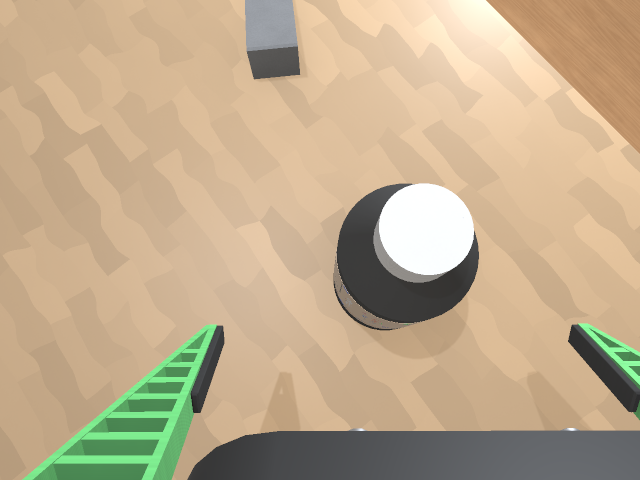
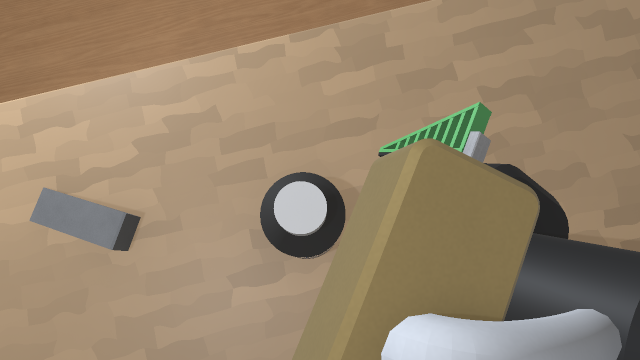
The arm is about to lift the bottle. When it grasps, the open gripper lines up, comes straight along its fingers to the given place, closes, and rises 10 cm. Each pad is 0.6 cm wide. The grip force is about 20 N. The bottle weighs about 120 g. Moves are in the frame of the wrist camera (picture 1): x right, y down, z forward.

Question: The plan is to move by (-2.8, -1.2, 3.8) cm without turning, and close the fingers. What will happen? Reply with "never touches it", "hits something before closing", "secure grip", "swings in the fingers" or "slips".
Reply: hits something before closing
